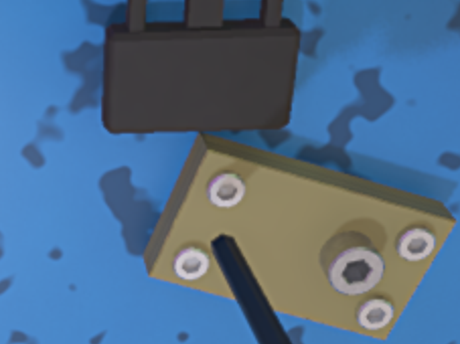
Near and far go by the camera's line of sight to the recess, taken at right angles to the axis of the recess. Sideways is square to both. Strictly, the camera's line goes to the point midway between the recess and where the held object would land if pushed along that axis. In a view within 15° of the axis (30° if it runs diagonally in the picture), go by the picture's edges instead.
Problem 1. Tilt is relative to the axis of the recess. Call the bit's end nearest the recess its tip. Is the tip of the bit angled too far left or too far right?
Too far left

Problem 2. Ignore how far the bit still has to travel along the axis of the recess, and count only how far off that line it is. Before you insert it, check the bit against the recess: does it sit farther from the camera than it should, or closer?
Closer

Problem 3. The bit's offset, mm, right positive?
-17.2 mm

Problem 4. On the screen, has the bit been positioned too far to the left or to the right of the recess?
It has been positioned too far to the left.

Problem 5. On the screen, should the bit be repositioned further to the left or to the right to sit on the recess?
It should be repositioned further to the right.

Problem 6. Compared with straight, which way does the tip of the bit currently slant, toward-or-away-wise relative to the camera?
Toward the camera

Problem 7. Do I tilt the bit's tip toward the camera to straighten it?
No.

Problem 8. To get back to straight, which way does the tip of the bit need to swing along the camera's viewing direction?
Away from the camera
